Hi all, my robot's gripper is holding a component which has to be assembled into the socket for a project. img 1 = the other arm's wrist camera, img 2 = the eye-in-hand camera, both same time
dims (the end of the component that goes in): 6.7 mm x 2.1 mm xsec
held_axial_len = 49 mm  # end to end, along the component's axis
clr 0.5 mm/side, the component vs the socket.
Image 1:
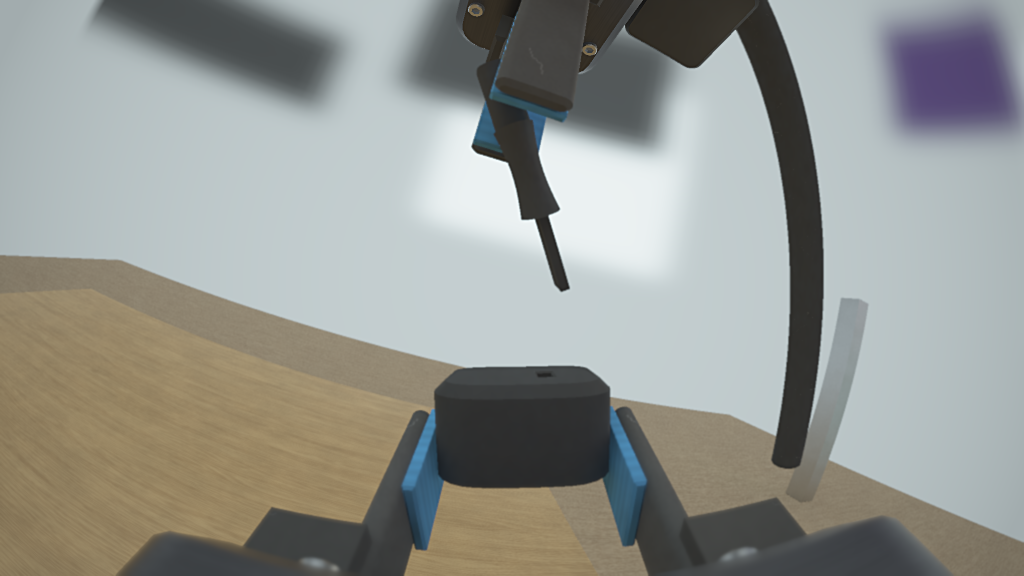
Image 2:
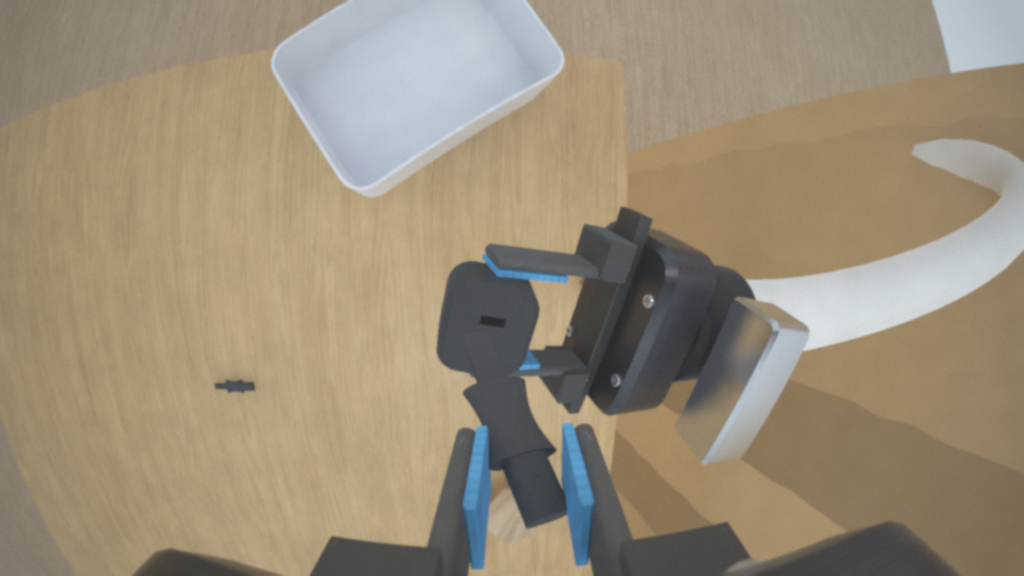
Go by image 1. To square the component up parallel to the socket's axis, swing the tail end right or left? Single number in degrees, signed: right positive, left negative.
15
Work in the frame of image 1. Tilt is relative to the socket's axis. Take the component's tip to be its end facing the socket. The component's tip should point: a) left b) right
a
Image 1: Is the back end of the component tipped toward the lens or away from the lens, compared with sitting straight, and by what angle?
Toward the lens, 20°
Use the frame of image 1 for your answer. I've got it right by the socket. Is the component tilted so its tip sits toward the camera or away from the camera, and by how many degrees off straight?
Tip away from the camera, 20°
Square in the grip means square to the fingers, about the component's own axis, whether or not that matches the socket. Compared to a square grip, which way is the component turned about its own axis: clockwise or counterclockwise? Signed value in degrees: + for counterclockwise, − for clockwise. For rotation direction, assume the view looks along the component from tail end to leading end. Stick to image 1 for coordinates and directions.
-17
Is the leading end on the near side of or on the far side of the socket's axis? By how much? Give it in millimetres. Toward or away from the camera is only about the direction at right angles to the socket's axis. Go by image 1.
7.7 mm to the far side
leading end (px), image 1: [562, 287]
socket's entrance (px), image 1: [545, 374]
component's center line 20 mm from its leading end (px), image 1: [535, 198]
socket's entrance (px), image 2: [493, 322]
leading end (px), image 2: [474, 334]
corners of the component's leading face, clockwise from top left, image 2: [462, 333], [487, 330], [485, 336], [460, 338]
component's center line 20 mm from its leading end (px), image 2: [499, 400]
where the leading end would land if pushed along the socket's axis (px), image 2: [472, 304]
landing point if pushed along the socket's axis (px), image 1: [563, 368]
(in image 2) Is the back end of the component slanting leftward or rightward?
It slants rightward.
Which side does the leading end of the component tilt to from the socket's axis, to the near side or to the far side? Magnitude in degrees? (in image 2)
22° to the near side
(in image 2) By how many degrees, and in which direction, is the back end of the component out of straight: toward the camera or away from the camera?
22°, away from the camera
